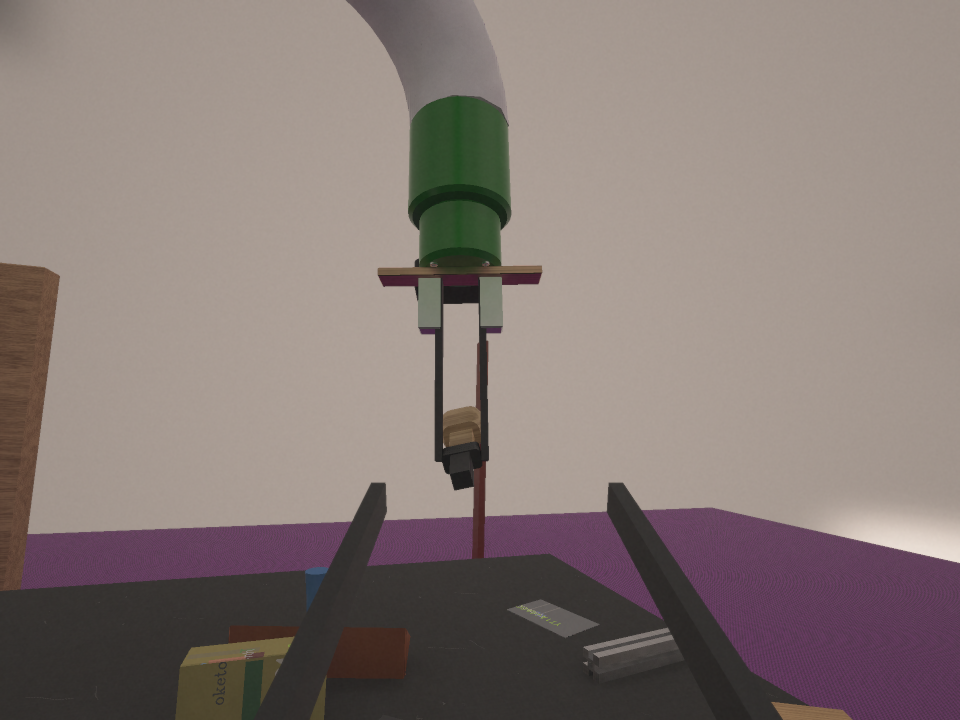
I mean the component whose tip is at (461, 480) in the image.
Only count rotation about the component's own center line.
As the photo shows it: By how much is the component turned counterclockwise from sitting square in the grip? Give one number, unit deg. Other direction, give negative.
12

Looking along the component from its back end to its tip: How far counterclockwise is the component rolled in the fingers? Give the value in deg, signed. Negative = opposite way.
-12
